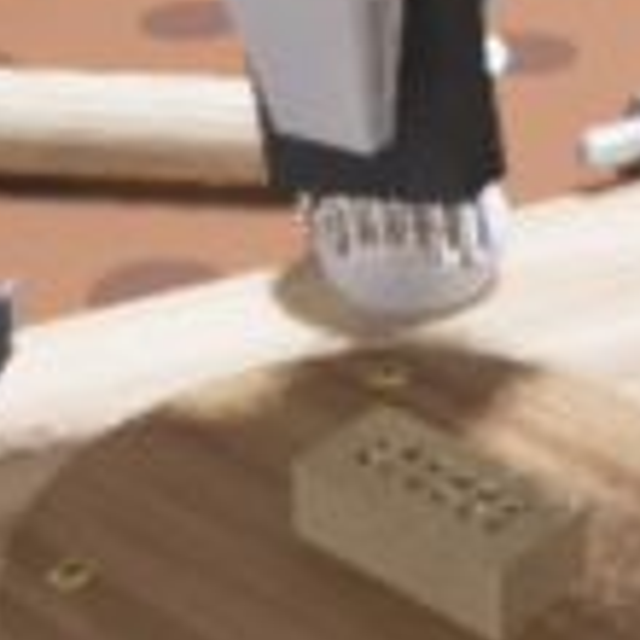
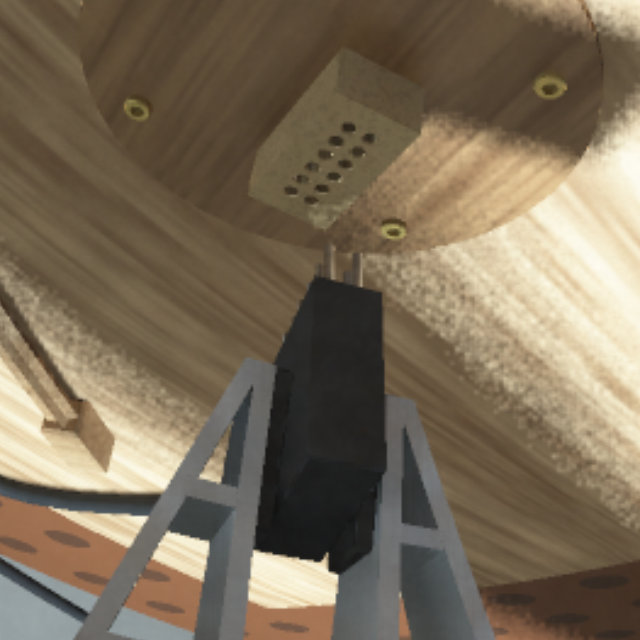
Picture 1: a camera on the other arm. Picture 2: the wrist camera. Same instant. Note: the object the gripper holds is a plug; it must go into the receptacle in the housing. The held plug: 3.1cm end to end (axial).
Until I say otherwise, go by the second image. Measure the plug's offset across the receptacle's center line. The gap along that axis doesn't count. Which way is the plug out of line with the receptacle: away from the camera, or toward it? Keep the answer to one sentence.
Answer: It is out of line toward the camera.

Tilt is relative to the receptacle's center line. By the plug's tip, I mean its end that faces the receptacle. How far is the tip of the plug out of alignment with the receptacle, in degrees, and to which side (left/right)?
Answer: 4 degrees, left

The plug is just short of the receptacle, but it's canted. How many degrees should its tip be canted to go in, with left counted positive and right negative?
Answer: -4°

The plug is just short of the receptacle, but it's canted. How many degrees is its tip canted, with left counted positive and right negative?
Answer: +4°

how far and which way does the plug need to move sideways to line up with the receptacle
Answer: 1.7 mm left

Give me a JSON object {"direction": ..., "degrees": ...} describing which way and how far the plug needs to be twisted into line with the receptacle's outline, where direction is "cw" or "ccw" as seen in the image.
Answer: {"direction": "cw", "degrees": 11}

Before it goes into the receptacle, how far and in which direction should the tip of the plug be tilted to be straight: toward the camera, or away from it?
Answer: 10° toward the camera

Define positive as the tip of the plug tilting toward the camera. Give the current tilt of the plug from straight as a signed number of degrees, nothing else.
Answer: -10

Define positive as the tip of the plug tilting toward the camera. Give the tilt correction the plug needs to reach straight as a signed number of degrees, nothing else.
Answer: 10
